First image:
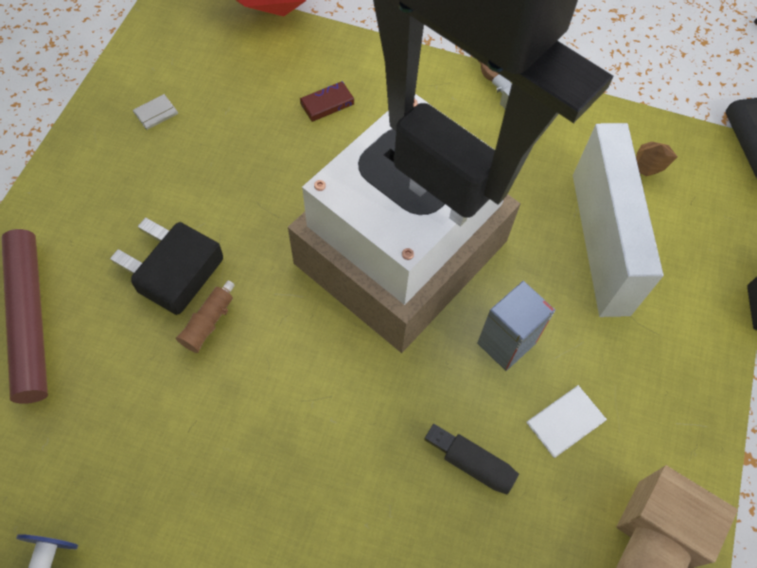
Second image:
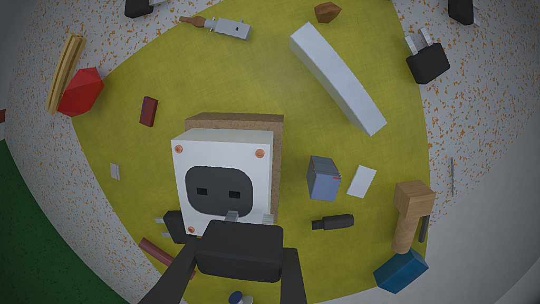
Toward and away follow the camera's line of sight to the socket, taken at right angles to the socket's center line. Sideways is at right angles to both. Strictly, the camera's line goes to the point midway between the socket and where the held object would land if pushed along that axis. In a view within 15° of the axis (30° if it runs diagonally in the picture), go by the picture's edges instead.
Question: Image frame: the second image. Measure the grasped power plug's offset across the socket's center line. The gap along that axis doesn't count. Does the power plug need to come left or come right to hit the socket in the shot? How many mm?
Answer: Left, 24.5 mm
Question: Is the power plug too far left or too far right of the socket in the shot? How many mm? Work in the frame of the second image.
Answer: Right, 24.5 mm
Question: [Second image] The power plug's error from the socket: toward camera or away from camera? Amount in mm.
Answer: Away from camera, 1.1 mm.
